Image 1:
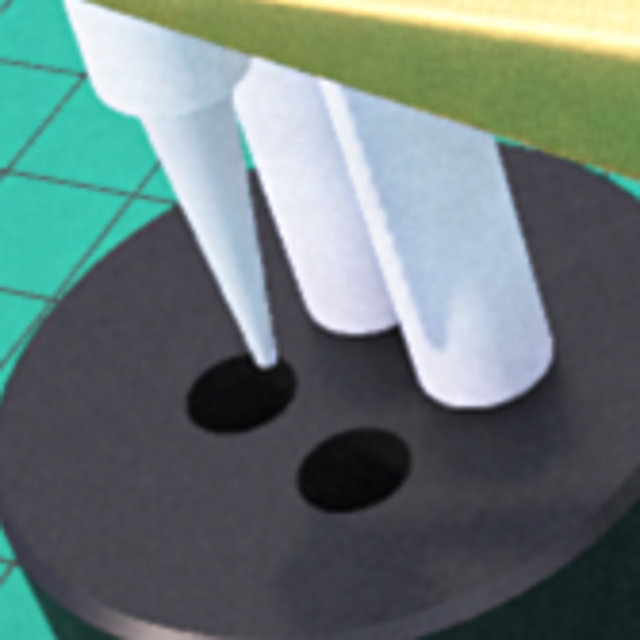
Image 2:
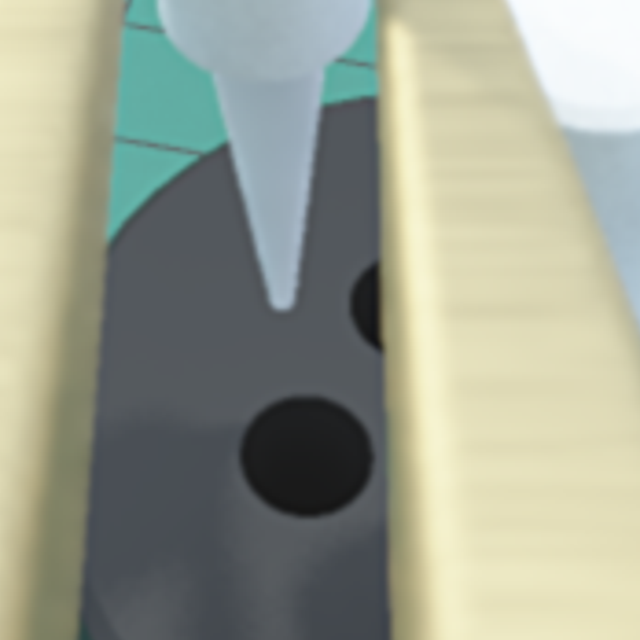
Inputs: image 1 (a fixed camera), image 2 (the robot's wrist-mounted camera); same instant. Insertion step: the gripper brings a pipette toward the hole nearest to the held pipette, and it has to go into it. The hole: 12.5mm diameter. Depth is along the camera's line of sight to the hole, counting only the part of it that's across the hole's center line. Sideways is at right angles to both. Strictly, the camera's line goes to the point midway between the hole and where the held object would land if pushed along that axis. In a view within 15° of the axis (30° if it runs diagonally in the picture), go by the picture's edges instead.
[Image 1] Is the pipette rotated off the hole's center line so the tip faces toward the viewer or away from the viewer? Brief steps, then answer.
Tip at (266, 359)
30 mm back along its center line: (200, 149)
If it were straight, that would be at (182, 138)
The difference has a component of 15.8 px toward the viewer
At about 6.52 px/mm, that's 15.8 / 6.52 = 2.4 mm
Its rear end leans asin(2.4 / 30) = 5° that way, so its tip points away from the viewer
Answer: away

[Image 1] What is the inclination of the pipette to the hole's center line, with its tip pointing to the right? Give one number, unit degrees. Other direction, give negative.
-2
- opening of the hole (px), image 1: (354, 469)
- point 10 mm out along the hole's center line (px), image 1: (330, 405)
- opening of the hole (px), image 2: (306, 455)
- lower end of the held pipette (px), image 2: (282, 299)
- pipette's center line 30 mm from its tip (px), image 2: (270, 93)
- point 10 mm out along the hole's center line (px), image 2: (309, 395)
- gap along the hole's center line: 19.4 mm
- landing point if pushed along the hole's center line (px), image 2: (278, 420)
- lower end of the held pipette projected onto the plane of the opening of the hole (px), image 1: (315, 486)

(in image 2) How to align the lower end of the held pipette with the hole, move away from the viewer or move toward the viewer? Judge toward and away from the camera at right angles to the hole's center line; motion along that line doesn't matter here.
toward

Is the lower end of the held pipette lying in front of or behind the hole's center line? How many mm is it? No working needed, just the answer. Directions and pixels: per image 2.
behind, 3.4 mm
